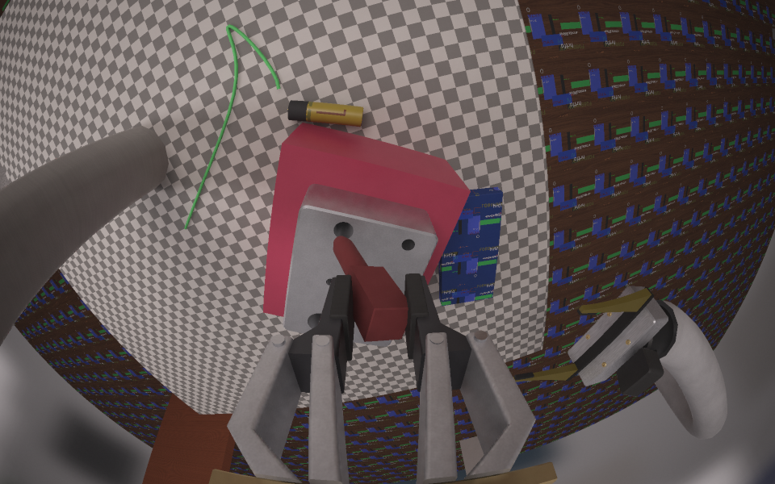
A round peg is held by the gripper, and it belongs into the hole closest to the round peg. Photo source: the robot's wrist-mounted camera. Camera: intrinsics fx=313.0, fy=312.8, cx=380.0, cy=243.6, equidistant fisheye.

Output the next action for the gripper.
Swing the round peg's rear end 17 deg left and 7 deg to the far side, pivoting on its tip. Move the round peg 0.12 cm right and 0.10 cm to the near side. Then guide it straight in.
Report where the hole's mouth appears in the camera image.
(343, 230)
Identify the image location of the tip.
(340, 242)
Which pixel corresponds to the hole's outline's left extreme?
(333, 229)
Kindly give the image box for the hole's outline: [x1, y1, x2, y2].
[333, 222, 353, 239]
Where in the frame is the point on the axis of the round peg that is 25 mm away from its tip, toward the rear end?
(351, 262)
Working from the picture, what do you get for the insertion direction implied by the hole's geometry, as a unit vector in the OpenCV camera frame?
[-0.05, -0.54, 0.84]
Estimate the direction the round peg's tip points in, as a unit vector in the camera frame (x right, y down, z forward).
[-0.35, -0.43, 0.83]
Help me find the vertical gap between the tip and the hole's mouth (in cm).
1.25 cm
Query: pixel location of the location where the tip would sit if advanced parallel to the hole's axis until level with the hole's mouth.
(341, 231)
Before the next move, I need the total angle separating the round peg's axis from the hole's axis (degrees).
18 deg
